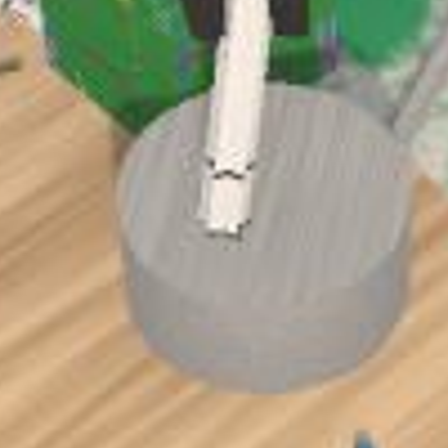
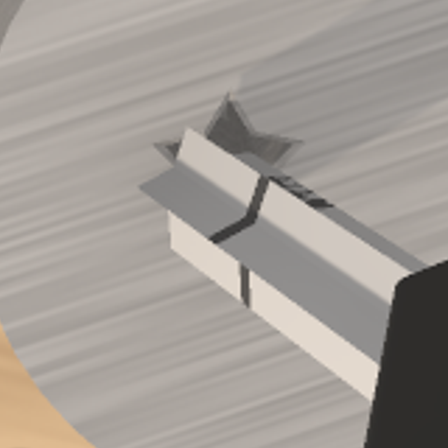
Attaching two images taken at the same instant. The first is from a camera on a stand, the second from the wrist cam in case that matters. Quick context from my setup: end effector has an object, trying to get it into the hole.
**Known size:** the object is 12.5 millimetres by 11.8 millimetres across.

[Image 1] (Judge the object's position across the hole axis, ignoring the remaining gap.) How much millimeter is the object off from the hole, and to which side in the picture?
1 mm to the left
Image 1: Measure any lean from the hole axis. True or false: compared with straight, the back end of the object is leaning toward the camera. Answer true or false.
false
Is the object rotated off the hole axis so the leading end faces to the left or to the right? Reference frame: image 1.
Left
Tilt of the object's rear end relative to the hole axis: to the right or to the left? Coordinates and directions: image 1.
Right
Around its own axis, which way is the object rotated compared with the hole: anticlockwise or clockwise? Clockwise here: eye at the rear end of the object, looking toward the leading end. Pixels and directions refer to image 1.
Anticlockwise
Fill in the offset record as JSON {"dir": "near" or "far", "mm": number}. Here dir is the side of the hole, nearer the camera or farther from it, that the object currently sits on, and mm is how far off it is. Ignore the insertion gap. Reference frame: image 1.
{"dir": "near", "mm": 4}
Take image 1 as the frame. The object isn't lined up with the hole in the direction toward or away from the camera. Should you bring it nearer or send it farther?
Farther
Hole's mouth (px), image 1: (227,221)
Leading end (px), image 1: (222,222)
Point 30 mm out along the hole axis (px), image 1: (223,144)
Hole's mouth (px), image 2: (229,166)
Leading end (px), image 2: (197,188)
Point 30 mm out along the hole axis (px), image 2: (272,273)
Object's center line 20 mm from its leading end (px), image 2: (288,251)
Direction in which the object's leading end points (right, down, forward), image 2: [-0.53, -0.37, 0.76]
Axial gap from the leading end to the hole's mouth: 4 mm
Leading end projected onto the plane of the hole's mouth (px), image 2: (193,175)
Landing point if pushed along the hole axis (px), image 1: (223,232)
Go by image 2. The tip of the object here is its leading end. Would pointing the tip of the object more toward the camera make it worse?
Yes
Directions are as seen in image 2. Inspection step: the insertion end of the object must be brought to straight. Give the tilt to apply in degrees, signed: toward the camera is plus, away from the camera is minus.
-5°
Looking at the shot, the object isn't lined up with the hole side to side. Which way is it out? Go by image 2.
Left
